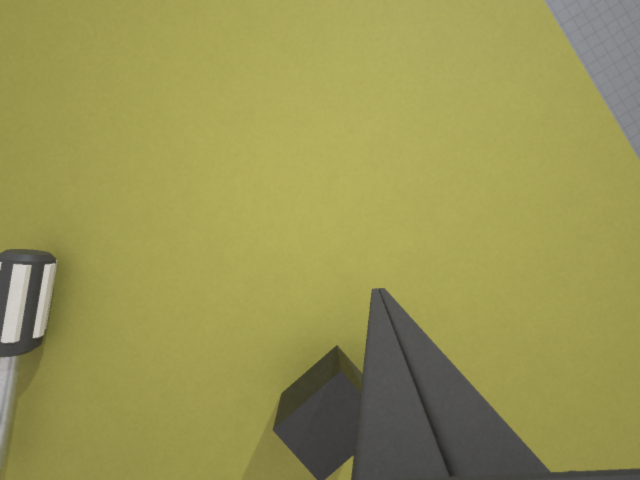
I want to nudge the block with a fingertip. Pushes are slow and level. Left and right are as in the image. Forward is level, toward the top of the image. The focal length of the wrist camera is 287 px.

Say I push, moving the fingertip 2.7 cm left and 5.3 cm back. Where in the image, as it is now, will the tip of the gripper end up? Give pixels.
(328, 391)

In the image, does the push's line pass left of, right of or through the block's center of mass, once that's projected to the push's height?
Left of it

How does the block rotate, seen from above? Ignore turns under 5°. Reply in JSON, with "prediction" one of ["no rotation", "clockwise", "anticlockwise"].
{"prediction": "anticlockwise"}

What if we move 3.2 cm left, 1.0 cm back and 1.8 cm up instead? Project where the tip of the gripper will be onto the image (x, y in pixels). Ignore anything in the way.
(318, 322)

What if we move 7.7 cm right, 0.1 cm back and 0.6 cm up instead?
(529, 298)

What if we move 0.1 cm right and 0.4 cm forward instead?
(380, 286)

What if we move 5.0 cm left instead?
(283, 293)
